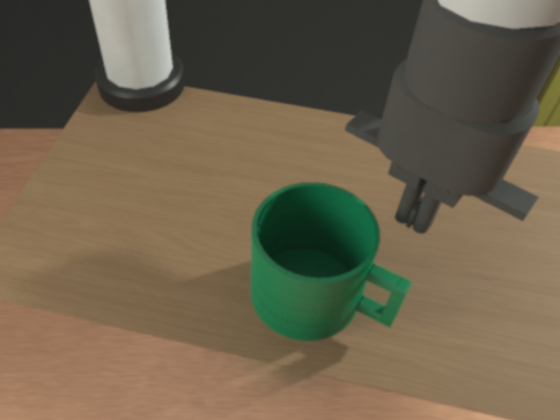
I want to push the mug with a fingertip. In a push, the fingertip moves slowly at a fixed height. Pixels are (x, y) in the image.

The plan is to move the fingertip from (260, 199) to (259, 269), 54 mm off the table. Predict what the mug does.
It slides, and turns counterclockwise by about 45° (seen from above).
